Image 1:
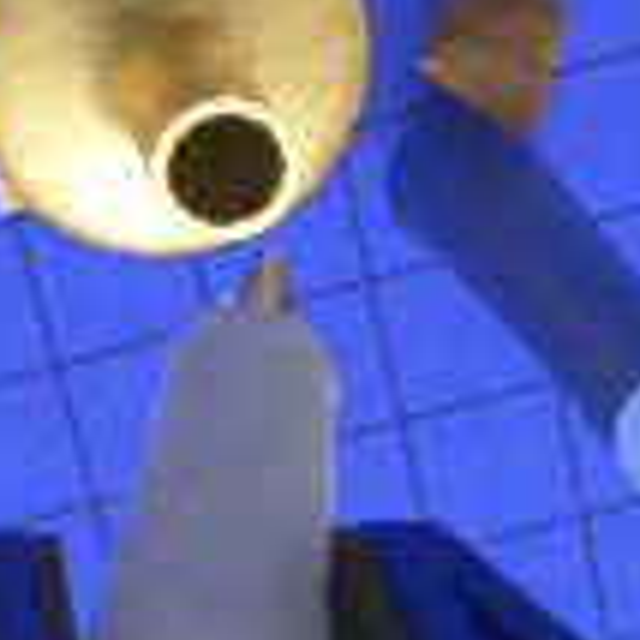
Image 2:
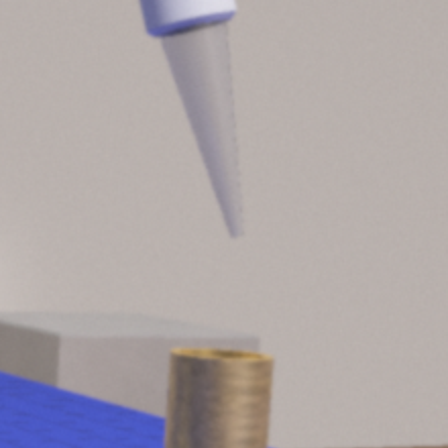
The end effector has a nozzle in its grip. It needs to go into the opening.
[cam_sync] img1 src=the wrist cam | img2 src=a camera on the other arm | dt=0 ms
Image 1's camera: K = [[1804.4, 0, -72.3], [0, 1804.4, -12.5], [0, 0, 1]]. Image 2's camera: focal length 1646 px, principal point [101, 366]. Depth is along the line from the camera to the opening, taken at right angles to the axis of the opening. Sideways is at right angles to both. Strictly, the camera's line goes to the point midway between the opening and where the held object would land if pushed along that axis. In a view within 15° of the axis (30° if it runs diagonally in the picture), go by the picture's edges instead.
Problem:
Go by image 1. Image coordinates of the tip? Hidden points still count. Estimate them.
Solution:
[268, 253]

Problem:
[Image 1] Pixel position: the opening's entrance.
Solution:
[225, 170]

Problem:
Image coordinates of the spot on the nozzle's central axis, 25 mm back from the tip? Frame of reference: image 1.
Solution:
[254, 343]

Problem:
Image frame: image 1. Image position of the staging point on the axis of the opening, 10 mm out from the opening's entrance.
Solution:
[244, 203]

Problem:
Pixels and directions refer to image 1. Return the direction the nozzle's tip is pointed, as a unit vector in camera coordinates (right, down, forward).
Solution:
[0.23, -0.18, 0.96]

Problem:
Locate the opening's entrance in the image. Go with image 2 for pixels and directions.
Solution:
[221, 353]

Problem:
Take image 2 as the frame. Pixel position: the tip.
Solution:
[237, 236]

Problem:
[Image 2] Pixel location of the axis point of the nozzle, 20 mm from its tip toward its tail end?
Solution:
[210, 111]

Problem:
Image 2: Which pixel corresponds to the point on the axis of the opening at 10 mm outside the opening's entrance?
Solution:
[226, 291]

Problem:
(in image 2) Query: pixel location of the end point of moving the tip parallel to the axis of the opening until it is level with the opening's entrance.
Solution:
[229, 355]

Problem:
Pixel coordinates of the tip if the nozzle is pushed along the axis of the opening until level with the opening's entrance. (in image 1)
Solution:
[230, 185]

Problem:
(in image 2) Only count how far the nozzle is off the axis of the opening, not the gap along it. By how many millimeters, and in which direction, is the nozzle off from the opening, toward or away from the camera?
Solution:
2 mm toward the camera

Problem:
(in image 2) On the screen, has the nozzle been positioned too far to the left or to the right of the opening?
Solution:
It has been positioned too far to the right.

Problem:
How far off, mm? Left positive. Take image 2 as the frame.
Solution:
-1 mm

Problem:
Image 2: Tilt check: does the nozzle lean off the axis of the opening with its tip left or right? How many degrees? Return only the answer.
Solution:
16.1° right

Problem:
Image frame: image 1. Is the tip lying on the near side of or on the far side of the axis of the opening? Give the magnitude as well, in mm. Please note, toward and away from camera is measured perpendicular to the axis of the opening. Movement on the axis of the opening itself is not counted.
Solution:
2 mm to the far side

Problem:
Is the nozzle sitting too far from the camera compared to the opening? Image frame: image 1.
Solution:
Yes
